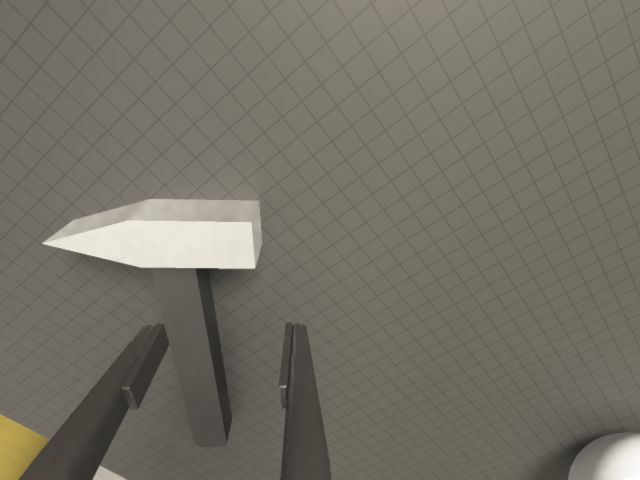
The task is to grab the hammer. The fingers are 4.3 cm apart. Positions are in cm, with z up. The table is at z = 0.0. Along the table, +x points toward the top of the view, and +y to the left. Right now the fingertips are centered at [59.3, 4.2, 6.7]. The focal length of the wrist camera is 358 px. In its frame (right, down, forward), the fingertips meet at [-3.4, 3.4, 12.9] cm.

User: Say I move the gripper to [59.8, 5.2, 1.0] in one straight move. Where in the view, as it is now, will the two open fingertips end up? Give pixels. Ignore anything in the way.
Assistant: [188, 242] and [275, 241]

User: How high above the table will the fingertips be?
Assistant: 1.0 cm

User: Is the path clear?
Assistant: No

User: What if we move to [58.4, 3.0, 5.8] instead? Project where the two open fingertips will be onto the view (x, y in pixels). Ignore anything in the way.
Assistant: [212, 333] and [320, 332]

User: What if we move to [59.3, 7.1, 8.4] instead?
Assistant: [60, 370] and [195, 369]

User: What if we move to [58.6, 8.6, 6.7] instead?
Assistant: [51, 347] and [168, 346]
